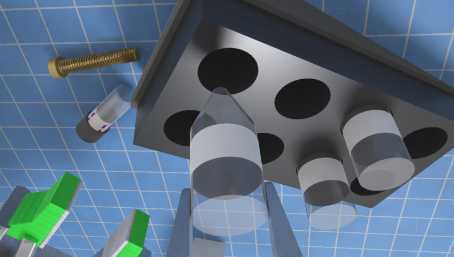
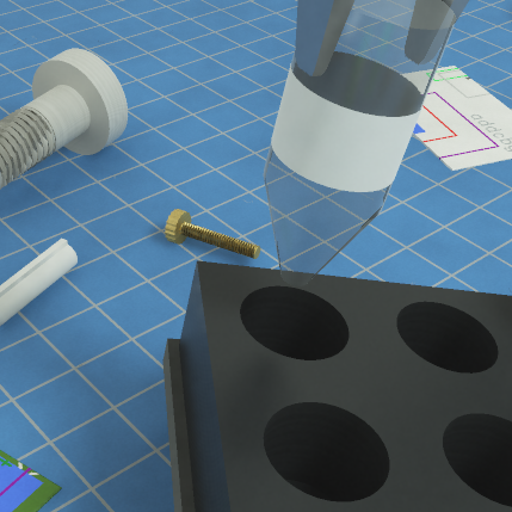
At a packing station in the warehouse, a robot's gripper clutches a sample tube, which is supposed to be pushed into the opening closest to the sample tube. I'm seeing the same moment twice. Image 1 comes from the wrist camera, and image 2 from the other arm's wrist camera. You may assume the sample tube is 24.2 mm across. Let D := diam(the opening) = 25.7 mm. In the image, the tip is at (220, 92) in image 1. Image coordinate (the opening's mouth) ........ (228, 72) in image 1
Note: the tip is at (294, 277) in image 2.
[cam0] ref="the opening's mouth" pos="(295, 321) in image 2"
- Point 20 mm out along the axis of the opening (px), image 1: (231, 105)
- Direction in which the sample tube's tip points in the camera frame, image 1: [-0.06, -0.73, 0.68]
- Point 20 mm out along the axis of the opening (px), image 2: (319, 248)
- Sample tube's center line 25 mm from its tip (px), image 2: (328, 172)
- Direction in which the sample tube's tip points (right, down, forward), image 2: [-0.22, 0.67, 0.71]
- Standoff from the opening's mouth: 12.9 mm
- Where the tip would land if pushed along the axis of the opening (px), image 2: (279, 323)
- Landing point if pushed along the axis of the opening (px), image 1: (218, 71)

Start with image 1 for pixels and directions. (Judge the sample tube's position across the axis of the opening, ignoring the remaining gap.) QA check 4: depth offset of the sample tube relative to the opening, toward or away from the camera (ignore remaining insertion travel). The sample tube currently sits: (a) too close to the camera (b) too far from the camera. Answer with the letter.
a

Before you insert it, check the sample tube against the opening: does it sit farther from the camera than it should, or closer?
Closer

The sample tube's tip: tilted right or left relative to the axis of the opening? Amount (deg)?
0°

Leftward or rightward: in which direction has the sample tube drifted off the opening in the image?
Leftward

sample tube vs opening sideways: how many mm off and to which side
4.0 mm, left
